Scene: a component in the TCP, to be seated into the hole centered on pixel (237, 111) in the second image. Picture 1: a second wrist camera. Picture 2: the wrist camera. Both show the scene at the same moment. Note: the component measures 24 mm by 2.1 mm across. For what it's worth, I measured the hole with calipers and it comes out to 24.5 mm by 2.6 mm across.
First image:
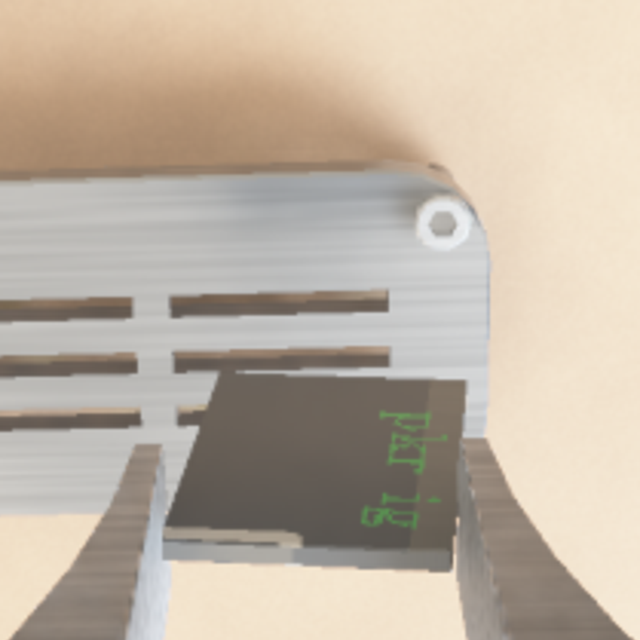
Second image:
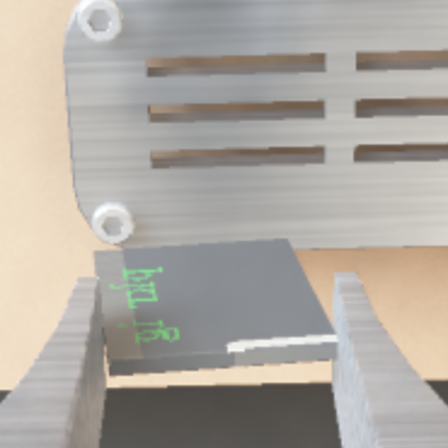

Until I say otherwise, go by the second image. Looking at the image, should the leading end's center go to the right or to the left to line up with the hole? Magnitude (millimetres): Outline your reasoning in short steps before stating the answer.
Leading end at (190, 251), hole at (237, 111)
Gap along the axis ≈ 28.2 mm
Pushed straight in, it lands at (192, 171)
Its miss has a component of 45.7 px to the left
Scale that way ≈ 7.17 px/mm
Offset = 45.7 / 7.17 = 6.4 mm
Answer: 6.4 mm right
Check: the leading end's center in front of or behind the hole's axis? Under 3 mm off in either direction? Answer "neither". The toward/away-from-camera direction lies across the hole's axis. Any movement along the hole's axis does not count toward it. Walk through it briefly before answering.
The second image: leading end at (190, 251), hole at (237, 111)
The first image: leading end at (342, 385), hole at (281, 359)
Let g be the gap along the axis, d the offset away from the second image's camera, and s the offset to the right in the second image
s ≈ -6.4 mm
In the second image it looks 16.6 mm out along the axis: 0.31 g + 0.95 d + 0.05 s = 16.6
In the first image it looks 2.3 mm out along the axis: 0.37 g - 0.93 d + 0.04 s = 2.3
Solving: g = 28.4 mm, d = 8.5 mm
Answer: behind
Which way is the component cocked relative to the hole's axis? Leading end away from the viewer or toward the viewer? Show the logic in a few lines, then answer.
If it were straight, the component would be seen about 24° from end-on
It's seen about 21° from end-on
Its rear end leans 24 - 21 = 3° toward the viewer, so its leading end points away from the viewer
Answer: away
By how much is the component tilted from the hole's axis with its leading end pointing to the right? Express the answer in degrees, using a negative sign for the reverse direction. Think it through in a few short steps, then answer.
Leading end at (190, 251)
30 mm back along its center line: (222, 351)
If it were straight, that would be at (188, 367)
The difference has a component of 34.8 px to the right
At about 9.61 px/mm, that's 34.8 / 9.61 = 3.6 mm
Its rear end leans asin(3.6 / 30) = 7° that way, so its leading end points to the left
Answer: -7
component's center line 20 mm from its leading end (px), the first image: (320, 485)
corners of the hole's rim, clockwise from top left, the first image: (171, 351), (389, 345), (389, 367), (173, 373)
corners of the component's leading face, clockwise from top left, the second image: (92, 250), (287, 237), (287, 253), (93, 266)
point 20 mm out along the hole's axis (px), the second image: (240, 161)
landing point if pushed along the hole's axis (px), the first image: (336, 285)
